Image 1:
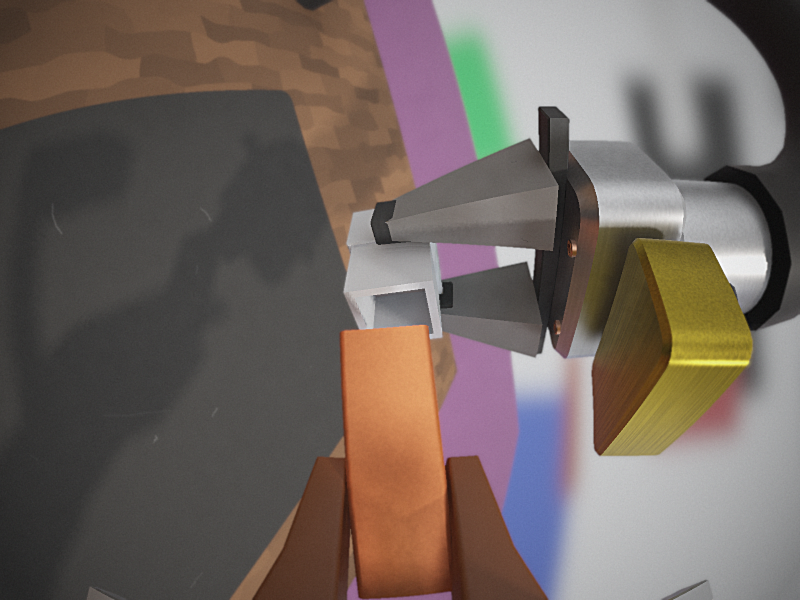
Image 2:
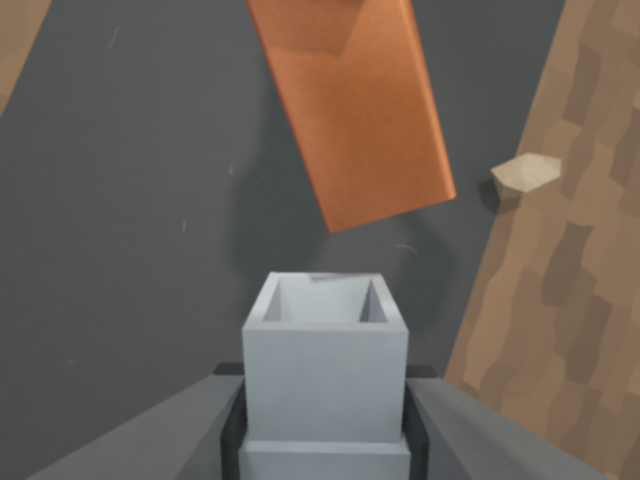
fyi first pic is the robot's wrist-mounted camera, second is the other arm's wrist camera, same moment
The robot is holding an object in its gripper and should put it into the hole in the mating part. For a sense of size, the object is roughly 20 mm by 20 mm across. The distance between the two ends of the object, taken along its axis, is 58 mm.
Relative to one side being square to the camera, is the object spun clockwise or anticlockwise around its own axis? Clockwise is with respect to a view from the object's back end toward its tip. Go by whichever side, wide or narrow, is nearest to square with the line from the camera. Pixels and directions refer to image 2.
clockwise

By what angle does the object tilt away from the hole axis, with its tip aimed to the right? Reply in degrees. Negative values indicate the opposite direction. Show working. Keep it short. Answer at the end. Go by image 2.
Tip at (388, 201)
30 mm back along its center line: (334, 19)
If it were straight, that would be at (398, 8)
The difference has a component of 64.7 px to the left
At about 6.53 px/mm, that's 64.7 / 6.53 = 9.9 mm
Its back end leans asin(9.9 / 30) = 19° that way, so its tip points to the right
=> 19

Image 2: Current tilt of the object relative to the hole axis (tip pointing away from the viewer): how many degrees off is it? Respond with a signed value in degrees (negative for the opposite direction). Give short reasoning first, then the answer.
If it were straight, the object would be seen about 83° from end-on
It's seen about 78° from end-on
Its back end leans 83 - 78 = 5° toward the viewer, so its tip points away from the viewer
=> 5

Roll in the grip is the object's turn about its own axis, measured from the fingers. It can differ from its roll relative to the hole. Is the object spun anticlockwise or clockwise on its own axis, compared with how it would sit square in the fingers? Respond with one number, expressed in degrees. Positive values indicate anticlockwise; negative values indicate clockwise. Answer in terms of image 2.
-1

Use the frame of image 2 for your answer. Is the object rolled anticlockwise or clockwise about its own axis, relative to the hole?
clockwise

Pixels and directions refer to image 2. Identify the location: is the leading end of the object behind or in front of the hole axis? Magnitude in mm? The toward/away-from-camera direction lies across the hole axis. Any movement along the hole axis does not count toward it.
behind, 1.3 mm
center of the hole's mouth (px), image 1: (396, 316)
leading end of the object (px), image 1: (384, 342)
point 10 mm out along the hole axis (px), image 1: (395, 343)
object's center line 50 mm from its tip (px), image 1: (403, 549)
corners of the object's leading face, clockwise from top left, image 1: (338, 331), (429, 324), (422, 351), (349, 356)
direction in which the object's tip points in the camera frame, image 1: [-0.09, -0.90, 0.43]
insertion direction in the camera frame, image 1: [0.01, -0.72, 0.70]
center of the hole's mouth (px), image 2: (325, 296)
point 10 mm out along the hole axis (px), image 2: (325, 245)
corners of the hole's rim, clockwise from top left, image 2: (279, 276), (370, 277), (388, 322), (262, 321)
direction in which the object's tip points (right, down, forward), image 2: [0.33, 0.91, 0.26]
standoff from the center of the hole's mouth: 18.2 mm
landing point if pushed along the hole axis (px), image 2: (383, 296)
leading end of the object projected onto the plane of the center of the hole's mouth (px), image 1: (387, 290)

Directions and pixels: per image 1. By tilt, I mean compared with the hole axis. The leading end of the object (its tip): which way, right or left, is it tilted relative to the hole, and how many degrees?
Left, 6°

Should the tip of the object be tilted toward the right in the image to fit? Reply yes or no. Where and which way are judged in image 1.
yes
